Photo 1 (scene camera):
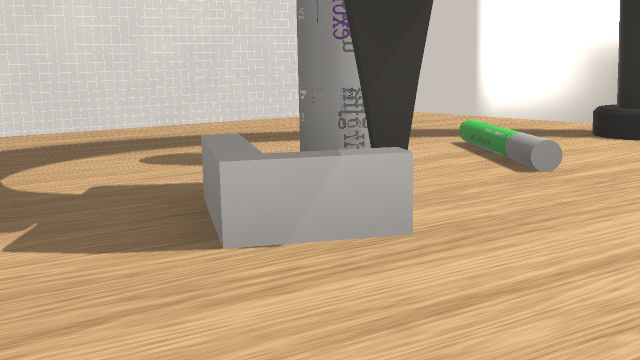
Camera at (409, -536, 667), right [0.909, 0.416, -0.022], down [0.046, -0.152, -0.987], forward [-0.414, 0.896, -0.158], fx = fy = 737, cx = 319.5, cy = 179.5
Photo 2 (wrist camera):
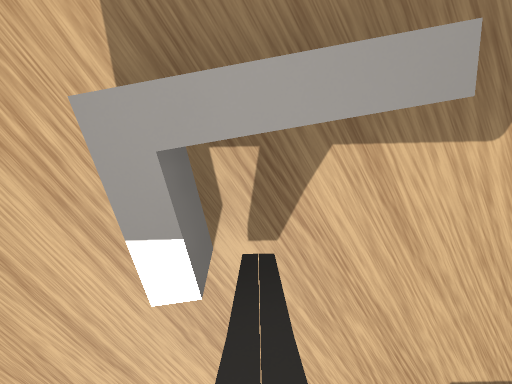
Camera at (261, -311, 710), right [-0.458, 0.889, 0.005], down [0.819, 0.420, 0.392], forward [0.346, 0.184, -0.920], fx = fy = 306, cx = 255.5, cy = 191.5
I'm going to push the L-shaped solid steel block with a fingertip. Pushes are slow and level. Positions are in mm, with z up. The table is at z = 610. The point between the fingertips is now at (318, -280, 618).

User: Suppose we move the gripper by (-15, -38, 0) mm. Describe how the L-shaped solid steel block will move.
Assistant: It slides, and turns clockwise by about 15° (seen from above).
